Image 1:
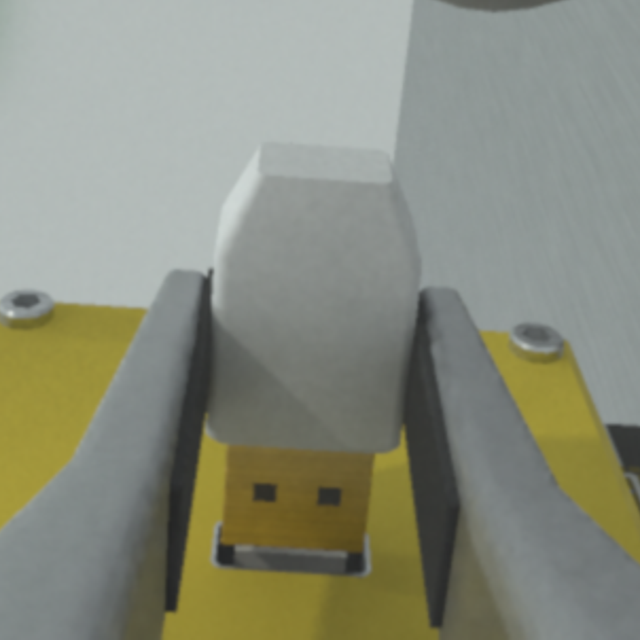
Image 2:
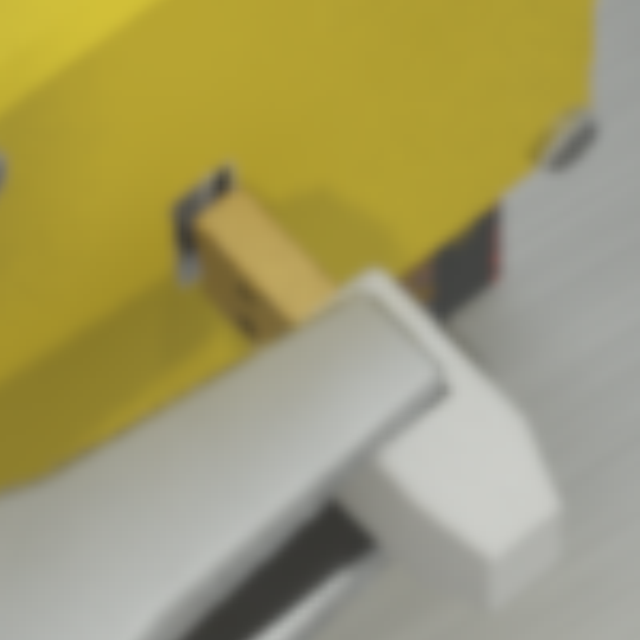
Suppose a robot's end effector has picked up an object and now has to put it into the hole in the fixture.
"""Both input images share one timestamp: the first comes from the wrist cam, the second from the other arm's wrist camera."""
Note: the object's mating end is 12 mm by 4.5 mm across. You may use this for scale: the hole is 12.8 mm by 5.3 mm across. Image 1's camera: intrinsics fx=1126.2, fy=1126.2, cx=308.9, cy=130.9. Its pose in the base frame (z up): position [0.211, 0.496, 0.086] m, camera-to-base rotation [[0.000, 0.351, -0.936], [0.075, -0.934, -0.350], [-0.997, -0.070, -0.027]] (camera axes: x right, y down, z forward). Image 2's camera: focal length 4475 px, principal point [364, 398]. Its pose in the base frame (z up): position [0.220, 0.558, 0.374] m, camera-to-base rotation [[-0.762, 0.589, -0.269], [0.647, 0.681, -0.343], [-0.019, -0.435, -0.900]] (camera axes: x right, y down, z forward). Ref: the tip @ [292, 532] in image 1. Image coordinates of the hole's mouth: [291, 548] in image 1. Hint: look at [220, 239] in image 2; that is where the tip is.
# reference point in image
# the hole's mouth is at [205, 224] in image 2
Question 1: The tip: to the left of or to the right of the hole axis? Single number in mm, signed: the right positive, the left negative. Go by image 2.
0
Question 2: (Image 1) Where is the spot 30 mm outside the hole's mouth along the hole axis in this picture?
[318, 231]
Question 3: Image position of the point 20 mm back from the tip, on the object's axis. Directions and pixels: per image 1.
[310, 327]
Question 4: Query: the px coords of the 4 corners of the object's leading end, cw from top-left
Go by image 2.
[192, 218], [240, 182], [247, 259], [200, 294]
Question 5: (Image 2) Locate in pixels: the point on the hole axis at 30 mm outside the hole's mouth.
[471, 505]
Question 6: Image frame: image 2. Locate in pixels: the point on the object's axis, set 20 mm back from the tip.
[396, 424]
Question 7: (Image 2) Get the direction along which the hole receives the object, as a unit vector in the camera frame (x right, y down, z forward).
[-0.65, -0.68, 0.34]
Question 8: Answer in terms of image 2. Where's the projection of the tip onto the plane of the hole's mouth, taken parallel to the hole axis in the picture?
[206, 224]
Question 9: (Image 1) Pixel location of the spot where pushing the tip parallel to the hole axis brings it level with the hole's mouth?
[291, 547]
